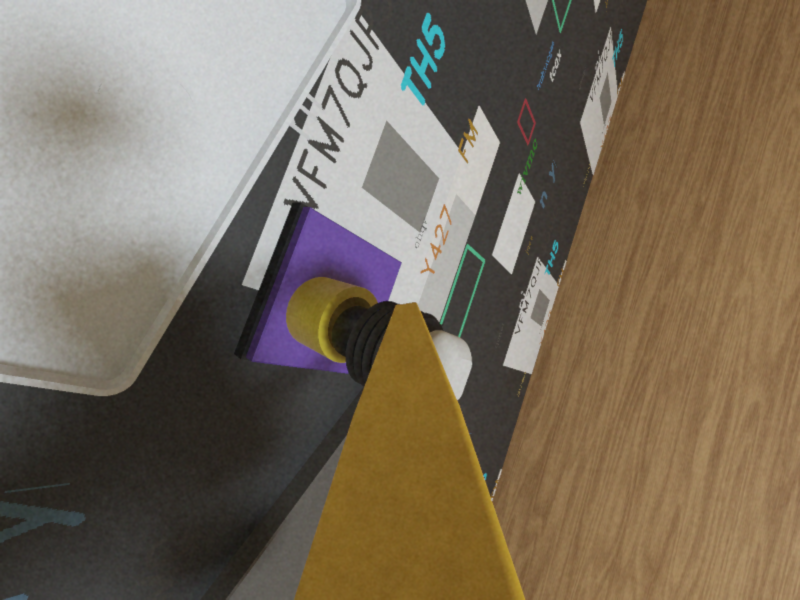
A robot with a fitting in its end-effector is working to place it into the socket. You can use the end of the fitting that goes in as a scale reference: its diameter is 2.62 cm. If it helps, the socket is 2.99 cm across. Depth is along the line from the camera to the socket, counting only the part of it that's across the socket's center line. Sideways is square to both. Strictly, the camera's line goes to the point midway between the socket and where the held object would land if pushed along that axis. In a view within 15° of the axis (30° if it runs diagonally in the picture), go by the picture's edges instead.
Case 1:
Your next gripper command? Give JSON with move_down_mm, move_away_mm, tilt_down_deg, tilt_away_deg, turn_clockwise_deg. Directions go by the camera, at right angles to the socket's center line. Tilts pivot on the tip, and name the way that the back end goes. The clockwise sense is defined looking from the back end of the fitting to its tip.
{"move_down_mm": -2.4, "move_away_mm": 2.1, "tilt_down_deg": -1, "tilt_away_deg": -2, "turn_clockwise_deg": 0}

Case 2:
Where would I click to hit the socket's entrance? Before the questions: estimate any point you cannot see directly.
(352, 325)

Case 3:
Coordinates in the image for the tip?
(351, 330)

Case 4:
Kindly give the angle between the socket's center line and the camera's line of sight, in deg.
43.3 deg

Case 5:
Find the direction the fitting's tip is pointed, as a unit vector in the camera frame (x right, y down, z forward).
[-0.75, -0.24, 0.62]

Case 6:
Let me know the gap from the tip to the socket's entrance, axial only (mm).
3 mm

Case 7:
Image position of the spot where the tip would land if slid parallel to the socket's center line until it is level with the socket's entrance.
(347, 328)
